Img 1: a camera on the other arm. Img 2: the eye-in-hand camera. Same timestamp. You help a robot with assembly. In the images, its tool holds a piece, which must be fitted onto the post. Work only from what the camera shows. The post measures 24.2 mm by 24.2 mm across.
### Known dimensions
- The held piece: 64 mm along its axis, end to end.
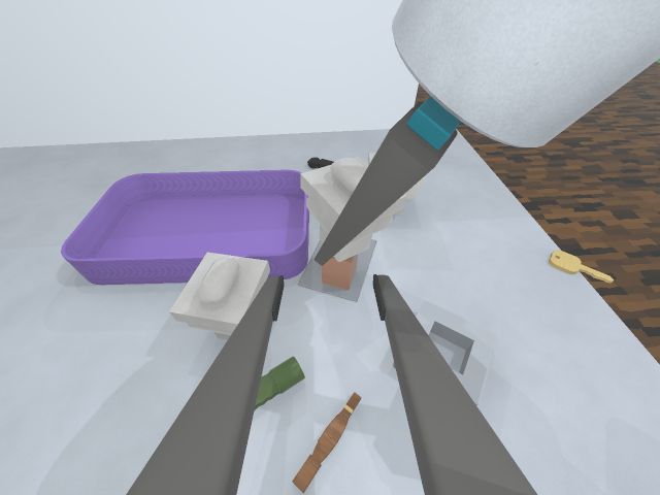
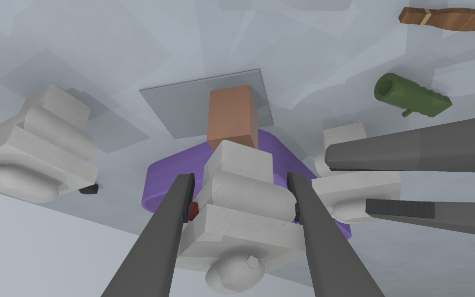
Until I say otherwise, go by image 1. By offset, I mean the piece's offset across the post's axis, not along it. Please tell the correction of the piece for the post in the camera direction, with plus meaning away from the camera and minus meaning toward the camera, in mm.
+3.8 mm
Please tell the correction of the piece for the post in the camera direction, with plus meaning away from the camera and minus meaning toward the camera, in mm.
+3.8 mm
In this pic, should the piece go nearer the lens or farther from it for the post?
Farther
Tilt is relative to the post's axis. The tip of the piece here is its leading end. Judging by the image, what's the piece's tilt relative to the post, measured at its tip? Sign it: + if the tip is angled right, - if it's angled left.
-4°
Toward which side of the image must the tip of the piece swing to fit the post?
Right
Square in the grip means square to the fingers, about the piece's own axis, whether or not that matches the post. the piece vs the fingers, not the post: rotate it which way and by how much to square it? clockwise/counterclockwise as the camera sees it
counterclockwise, 26°
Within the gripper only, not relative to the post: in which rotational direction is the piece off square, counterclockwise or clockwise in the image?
Clockwise
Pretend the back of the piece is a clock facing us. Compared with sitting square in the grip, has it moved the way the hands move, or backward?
It has moved the way the hands move, 26°.
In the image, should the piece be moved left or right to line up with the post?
Left
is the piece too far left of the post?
no
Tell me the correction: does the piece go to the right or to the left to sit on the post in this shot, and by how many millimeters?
To the left, 2.4 millimeters
